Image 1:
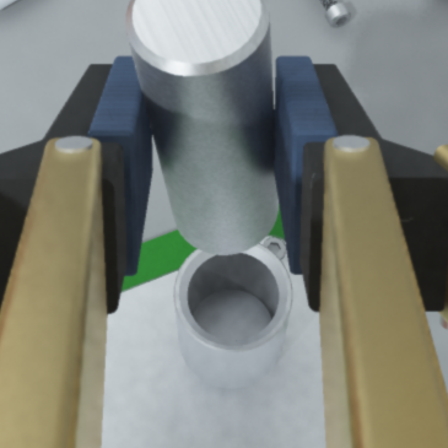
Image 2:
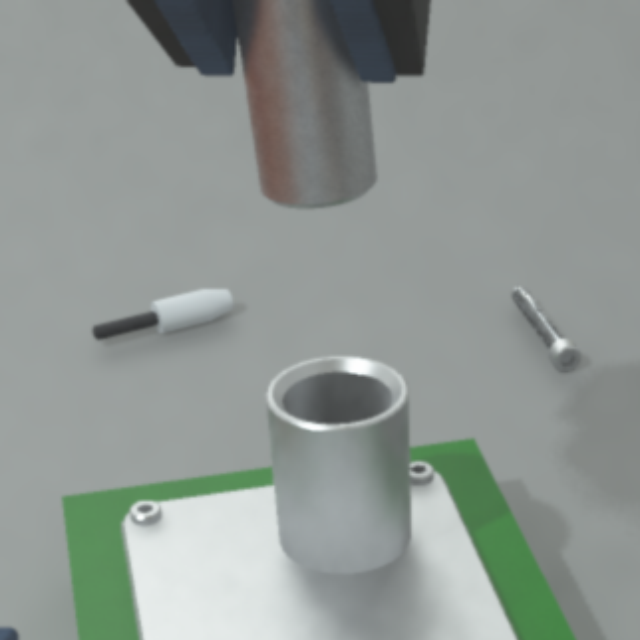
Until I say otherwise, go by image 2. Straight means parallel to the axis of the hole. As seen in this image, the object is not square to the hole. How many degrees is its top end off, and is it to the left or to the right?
4 degrees, to the left
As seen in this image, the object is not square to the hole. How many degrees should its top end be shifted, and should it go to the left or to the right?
4 degrees, to the right
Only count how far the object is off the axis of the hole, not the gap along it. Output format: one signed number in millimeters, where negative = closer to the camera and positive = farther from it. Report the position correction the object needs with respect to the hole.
-4.5
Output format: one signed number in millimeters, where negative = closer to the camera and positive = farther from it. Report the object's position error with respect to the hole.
4.5
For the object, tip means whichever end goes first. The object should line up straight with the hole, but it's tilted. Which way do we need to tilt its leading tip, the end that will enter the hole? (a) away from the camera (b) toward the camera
a
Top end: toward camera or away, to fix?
toward
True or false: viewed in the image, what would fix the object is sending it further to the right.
True
